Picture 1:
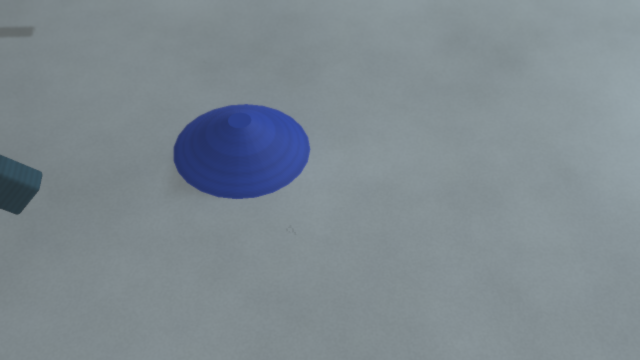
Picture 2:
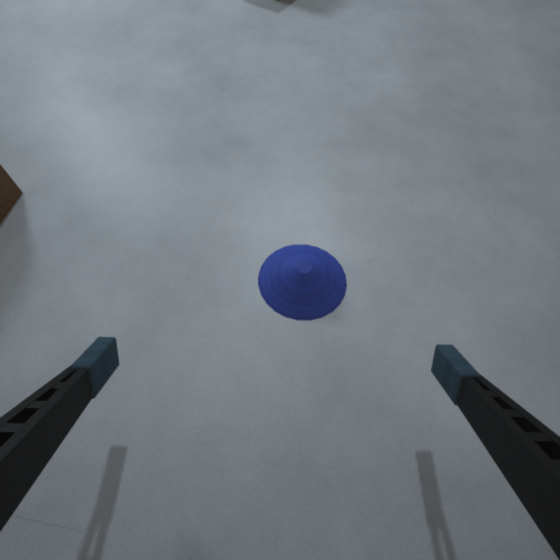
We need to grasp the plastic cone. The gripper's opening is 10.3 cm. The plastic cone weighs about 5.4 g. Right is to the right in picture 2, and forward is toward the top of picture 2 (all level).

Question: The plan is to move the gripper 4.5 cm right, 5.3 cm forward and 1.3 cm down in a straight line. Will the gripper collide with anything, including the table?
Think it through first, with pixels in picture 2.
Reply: Path of the gripper's tip: [276, 354] to [379, 249]
Height above the table: 3.1 cm to 1.8 cm
Nothing is in the way.
Answer: No.
